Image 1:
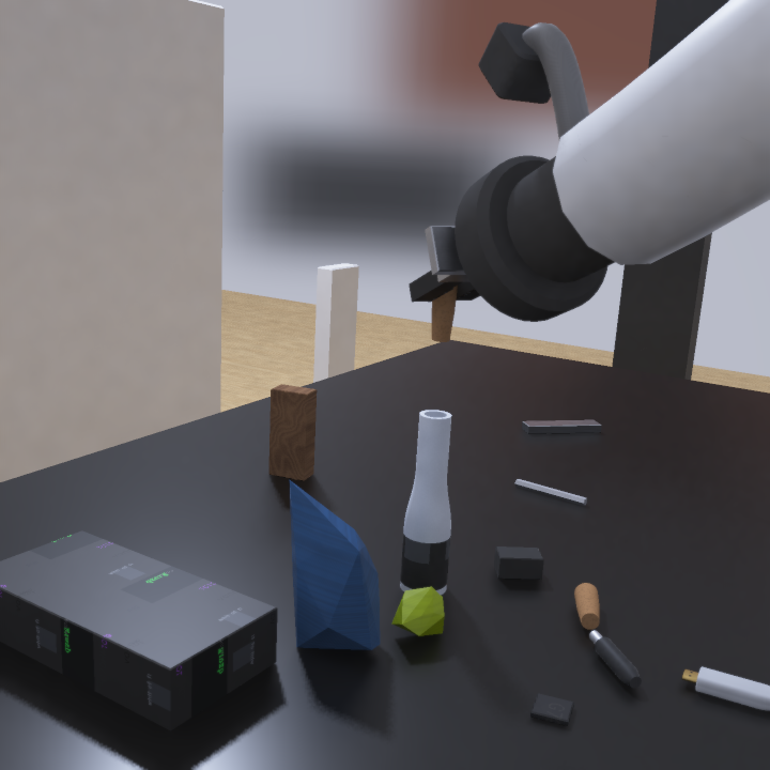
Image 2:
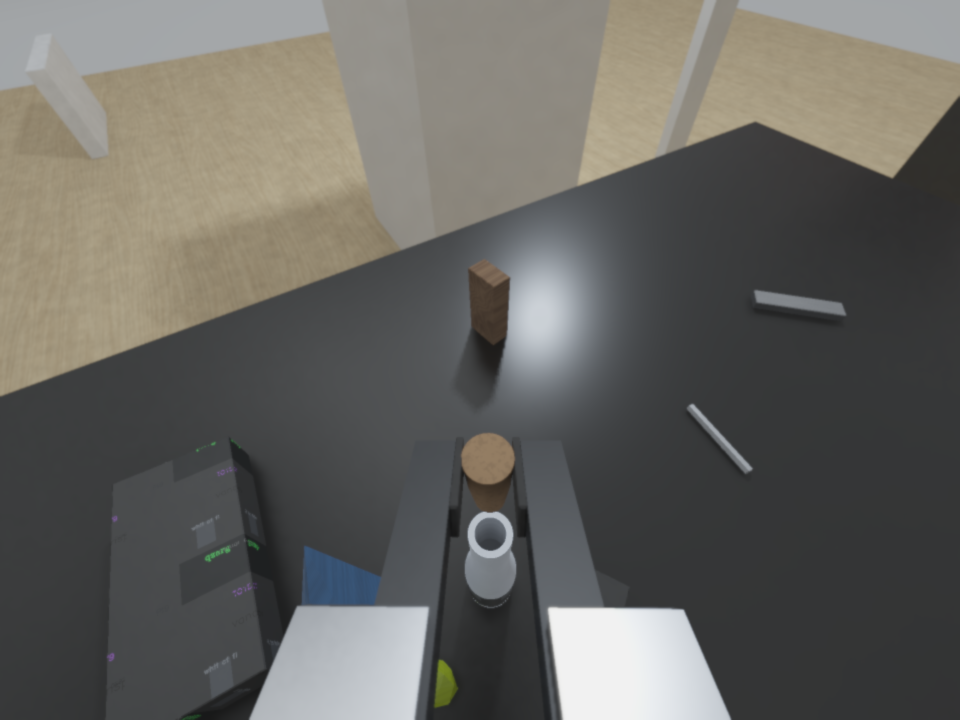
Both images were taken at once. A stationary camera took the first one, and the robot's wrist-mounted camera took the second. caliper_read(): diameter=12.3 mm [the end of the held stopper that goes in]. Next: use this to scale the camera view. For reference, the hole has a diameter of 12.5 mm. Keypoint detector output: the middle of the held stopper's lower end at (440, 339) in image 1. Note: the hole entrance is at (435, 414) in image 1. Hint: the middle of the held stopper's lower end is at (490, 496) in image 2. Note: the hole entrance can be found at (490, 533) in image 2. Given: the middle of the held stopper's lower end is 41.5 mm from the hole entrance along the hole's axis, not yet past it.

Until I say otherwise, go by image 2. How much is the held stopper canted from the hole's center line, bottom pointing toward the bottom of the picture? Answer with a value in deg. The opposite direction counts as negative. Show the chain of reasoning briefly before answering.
Bottom at (490, 496)
30 mm back along its center line: (487, 461)
If it were straight, that would be at (489, 455)
The difference has a component of 5.5 px toward the bottom of the picture
At about 3.76 px/mm, that's 5.5 / 3.76 = 1.5 mm
Its top leans asin(1.5 / 30) = 3° that way, so its bottom points toward the top of the picture
Answer: -3
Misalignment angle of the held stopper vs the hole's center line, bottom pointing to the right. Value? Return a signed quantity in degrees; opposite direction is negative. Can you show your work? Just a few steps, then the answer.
Bottom at (490, 496)
30 mm back along its center line: (487, 461)
If it were straight, that would be at (489, 455)
The difference has a component of 2.0 px to the left
At about 4.0 px/mm, that's 2.0 / 4.0 = 0.5 mm
Its top leans asin(0.5 / 30) = 1° that way, so its bottom points to the right
Answer: 1
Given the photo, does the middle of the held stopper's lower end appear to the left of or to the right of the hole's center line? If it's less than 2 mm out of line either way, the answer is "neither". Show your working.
Bottom at (490, 496), hole at (490, 533)
Gap along the axis ≈ 41.5 mm
Pushed straight in, it lands at (490, 533)
Its miss has a component of 0.3 px to the left
Scale that way ≈ 2.57 px/mm
Offset = 0.3 / 2.57 = 0.1 mm
Answer: neither
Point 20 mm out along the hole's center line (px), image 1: (438, 378)
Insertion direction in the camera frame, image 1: [-0.06, 0.96, 0.26]
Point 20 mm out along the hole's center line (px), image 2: (490, 518)
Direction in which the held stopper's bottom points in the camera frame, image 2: [0.04, 0.57, 0.82]
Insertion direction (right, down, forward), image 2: [0.02, 0.61, 0.79]
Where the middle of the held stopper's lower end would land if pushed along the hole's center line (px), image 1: (435, 414)
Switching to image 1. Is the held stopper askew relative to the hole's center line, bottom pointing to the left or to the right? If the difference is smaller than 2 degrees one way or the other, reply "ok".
ok
